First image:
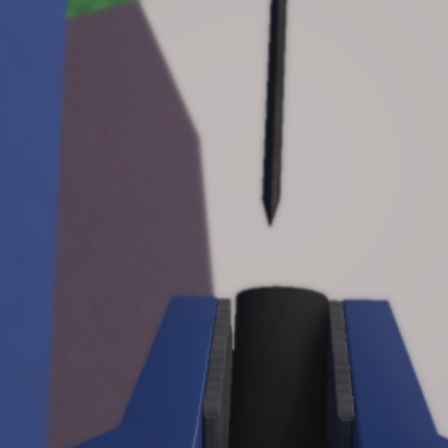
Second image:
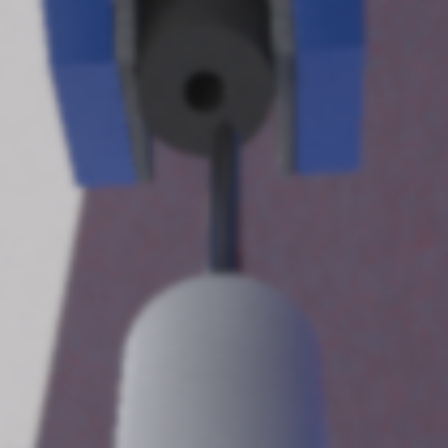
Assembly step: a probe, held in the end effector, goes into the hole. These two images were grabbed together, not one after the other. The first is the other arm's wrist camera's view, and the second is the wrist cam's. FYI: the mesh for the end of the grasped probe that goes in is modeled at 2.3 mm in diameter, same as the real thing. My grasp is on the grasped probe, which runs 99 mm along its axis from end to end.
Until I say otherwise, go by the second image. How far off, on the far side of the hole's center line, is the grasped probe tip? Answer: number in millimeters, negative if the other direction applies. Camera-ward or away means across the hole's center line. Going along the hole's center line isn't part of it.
-0.3
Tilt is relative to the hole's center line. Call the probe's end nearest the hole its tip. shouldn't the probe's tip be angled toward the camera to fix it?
no
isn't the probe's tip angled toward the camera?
yes
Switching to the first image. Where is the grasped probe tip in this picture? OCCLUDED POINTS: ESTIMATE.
[269, 226]
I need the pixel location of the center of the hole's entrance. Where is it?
[281, 298]
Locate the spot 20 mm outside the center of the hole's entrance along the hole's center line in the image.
[286, 135]
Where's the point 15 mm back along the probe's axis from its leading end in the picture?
[274, 112]
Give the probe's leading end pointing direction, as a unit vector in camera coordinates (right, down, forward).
[-0.04, 0.90, -0.42]
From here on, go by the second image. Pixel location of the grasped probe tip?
[225, 122]
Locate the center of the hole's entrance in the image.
[204, 91]
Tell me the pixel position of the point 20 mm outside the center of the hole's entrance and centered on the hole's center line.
[201, 178]
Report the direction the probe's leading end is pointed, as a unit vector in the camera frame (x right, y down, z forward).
[0.04, -0.37, 0.93]
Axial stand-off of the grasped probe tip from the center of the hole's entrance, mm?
8.3 mm
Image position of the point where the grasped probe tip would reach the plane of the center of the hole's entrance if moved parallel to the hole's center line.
[226, 88]
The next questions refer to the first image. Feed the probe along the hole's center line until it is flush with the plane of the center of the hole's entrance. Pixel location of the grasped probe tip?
[267, 297]
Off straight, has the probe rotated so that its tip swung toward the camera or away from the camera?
Toward the camera
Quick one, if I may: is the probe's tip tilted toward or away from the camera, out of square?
Toward
